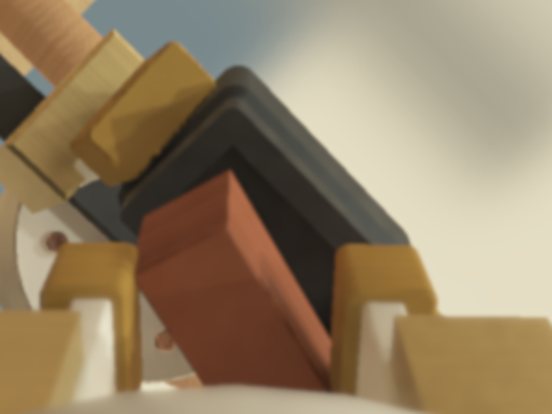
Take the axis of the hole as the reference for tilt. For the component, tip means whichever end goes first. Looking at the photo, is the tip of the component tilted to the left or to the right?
To the left.
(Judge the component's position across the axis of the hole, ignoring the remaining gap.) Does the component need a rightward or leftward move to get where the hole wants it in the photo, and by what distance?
Rightward, 4 mm
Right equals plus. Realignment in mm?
4 mm
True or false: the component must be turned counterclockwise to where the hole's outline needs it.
True
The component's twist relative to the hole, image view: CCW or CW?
CW
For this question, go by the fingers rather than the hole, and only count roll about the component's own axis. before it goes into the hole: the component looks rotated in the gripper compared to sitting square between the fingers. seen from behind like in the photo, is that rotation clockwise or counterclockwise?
counterclockwise
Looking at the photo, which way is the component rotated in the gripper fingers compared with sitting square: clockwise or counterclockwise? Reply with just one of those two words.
counterclockwise
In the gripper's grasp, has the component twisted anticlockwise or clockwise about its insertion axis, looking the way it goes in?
Anticlockwise
